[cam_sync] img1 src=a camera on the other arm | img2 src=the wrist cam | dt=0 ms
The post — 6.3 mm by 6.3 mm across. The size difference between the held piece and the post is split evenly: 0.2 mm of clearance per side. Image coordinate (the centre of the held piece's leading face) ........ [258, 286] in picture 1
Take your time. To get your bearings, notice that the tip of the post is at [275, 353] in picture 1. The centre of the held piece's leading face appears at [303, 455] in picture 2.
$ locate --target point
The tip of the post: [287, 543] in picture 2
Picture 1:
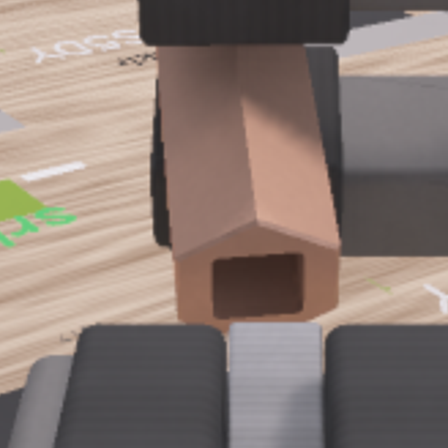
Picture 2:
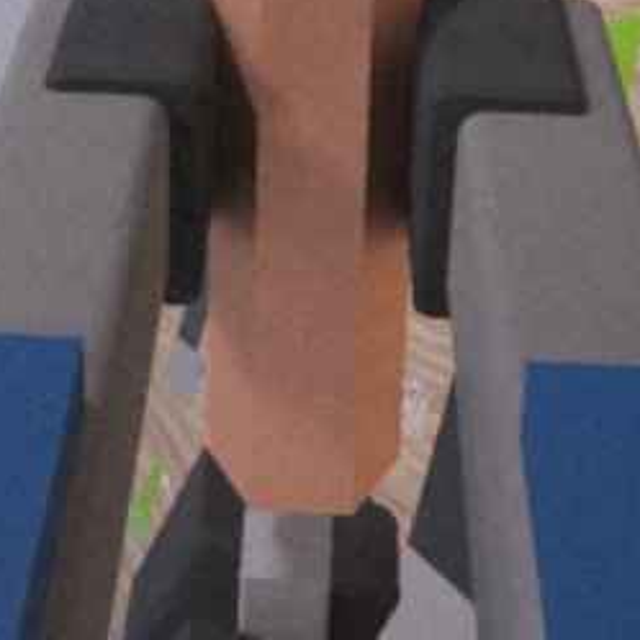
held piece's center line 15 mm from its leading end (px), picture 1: [239, 143]
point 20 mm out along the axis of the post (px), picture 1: [275, 155]
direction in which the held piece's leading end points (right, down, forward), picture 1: [0.10, 0.67, -0.73]
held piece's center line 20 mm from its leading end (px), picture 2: [310, 204]
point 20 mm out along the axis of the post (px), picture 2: [299, 318]
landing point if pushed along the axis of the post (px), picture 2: [299, 529]
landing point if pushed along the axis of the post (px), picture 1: [257, 360]

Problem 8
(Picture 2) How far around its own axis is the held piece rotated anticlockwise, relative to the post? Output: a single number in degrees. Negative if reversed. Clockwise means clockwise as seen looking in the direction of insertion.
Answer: 0

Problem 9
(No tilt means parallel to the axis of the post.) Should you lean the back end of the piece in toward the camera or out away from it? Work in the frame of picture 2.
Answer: toward

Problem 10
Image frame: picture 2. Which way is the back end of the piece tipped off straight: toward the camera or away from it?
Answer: The back end is tipped away from the camera.

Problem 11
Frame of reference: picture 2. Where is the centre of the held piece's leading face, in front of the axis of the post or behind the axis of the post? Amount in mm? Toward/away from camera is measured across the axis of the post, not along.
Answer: 1.3 mm behind

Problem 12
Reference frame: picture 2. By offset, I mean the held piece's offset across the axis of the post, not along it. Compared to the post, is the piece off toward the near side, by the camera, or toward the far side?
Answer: Toward the far side, 1.3 mm.

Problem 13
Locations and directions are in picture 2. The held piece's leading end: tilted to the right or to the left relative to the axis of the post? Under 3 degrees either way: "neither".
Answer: neither

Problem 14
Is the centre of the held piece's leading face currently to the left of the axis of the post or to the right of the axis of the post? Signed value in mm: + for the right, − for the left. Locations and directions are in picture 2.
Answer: 0.8

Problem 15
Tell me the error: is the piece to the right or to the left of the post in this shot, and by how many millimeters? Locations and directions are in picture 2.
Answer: To the right, 0.8 millimeters

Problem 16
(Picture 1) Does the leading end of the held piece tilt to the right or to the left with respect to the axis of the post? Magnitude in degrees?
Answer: 6 degrees right

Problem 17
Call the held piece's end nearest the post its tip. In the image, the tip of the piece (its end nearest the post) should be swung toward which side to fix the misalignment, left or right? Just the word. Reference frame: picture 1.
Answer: left
